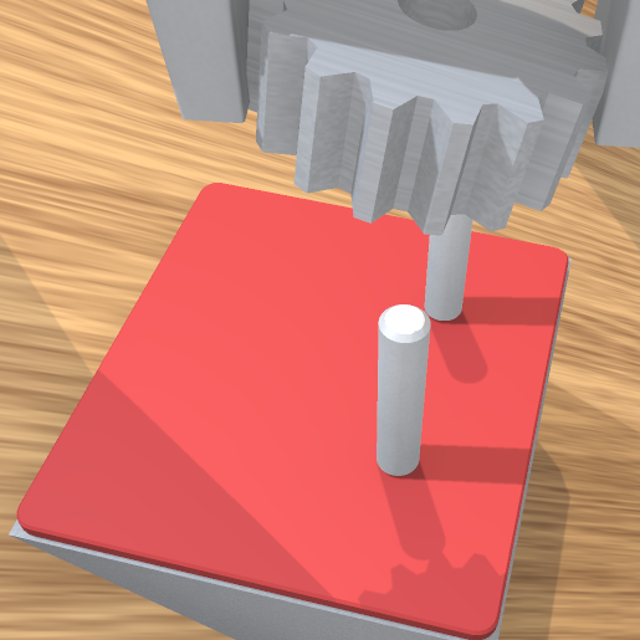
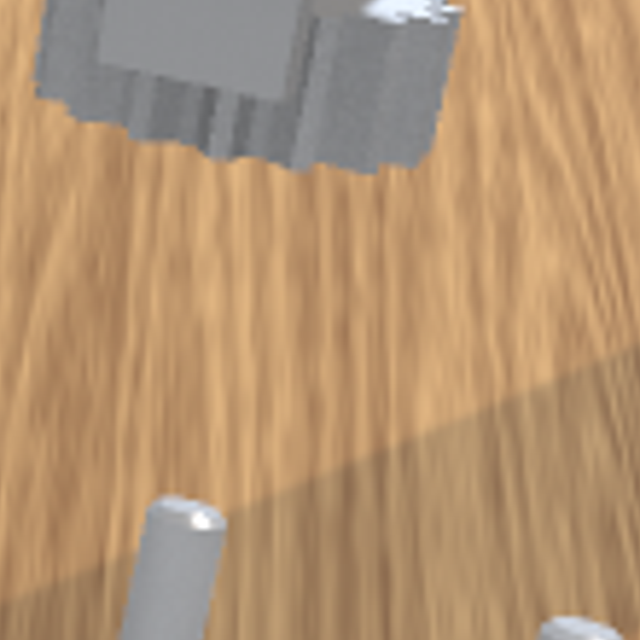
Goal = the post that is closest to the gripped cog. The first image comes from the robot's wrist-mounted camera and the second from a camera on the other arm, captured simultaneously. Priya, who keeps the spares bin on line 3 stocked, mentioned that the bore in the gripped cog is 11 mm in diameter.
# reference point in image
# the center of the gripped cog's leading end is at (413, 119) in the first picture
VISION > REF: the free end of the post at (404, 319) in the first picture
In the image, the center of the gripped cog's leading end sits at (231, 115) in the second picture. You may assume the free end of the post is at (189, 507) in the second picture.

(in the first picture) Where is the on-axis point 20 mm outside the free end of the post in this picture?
(408, 243)

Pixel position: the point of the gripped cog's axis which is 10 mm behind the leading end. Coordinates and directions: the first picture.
(426, 59)

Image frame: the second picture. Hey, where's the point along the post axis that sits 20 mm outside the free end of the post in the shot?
(221, 356)

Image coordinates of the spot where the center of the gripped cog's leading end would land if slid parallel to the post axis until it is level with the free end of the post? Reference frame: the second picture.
(150, 496)

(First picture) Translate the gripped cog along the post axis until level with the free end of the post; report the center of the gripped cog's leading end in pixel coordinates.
(402, 338)

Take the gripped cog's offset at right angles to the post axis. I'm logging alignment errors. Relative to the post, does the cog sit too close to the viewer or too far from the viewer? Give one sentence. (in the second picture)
It sits too far from the viewer.

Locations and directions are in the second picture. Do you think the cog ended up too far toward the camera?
No

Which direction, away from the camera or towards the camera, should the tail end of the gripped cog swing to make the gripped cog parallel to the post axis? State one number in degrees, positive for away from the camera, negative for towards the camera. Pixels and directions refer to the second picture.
+8

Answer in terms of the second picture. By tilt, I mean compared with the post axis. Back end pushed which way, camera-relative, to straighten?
Away from the camera.
